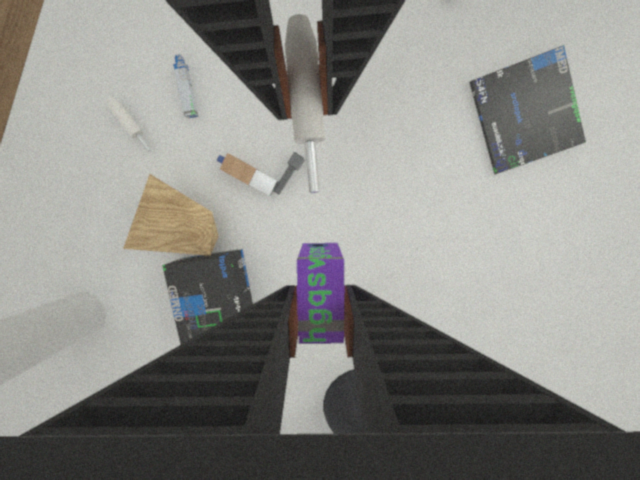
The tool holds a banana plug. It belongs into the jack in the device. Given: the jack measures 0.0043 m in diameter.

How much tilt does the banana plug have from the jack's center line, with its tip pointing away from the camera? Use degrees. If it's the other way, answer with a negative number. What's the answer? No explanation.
0
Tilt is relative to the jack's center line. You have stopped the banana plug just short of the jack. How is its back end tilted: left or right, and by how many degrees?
Left, 5°
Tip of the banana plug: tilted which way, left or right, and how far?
5° to the right
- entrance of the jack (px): (317,245)
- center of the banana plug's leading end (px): (314,193)
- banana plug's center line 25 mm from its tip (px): (307,119)
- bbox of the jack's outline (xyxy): [312, 244, 323, 246]
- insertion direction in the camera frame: [0.01, 0.99, 0.17]
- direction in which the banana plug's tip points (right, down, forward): [0.09, 0.98, 0.17]
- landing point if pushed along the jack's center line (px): (315,245)
